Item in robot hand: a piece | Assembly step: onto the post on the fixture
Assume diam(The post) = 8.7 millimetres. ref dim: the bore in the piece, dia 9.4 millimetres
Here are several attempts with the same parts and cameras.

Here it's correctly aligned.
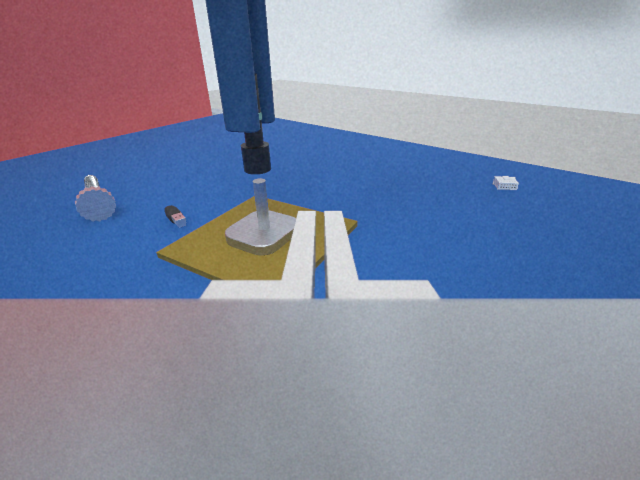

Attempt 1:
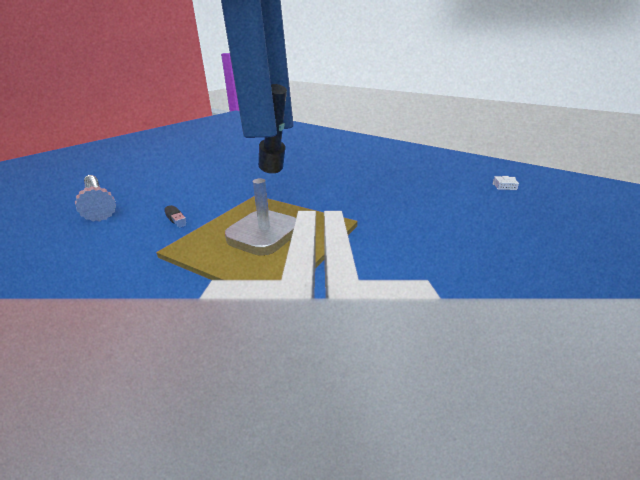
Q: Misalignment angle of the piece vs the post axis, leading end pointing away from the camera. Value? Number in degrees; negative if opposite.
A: 20
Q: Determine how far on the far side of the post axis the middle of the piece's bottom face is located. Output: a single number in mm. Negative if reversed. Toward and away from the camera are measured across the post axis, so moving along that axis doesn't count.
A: 19
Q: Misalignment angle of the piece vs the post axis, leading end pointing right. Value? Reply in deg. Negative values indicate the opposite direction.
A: -8
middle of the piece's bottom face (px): (270,165)
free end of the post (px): (259,180)
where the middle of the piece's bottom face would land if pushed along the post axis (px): (271,170)

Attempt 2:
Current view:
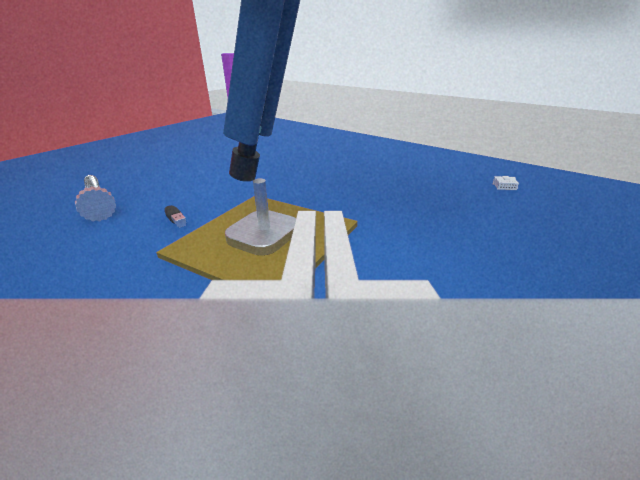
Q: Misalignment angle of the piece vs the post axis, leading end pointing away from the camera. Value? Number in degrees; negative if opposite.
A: 7
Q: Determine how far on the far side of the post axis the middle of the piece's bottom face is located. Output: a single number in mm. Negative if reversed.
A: 6
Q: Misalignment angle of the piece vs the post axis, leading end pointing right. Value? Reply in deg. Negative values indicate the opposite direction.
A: -16
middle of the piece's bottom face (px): (242,175)
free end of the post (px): (259,180)
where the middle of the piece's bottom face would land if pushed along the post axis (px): (242,179)

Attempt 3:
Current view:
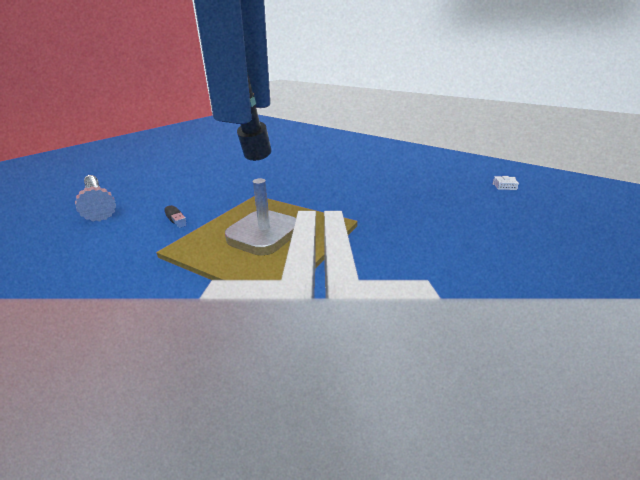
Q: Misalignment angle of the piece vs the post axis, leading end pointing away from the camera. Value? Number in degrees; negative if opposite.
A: 15
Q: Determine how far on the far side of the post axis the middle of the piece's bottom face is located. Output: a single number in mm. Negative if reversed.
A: -4
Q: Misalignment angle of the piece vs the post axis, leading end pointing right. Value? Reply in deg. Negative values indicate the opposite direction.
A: 7
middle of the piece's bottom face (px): (257,152)
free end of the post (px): (259,180)
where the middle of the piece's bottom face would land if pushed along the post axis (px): (261,182)

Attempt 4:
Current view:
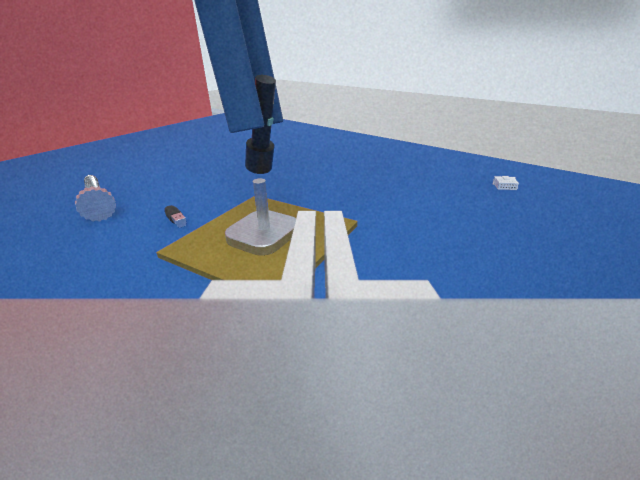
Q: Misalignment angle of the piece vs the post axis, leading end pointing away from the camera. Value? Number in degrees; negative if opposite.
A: 15
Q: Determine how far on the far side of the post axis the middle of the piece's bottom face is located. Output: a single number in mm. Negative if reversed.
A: 3
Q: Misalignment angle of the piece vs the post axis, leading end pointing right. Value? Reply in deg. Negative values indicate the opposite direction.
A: -9
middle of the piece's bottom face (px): (258,166)
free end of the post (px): (259,180)
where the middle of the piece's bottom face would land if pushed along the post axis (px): (260,179)
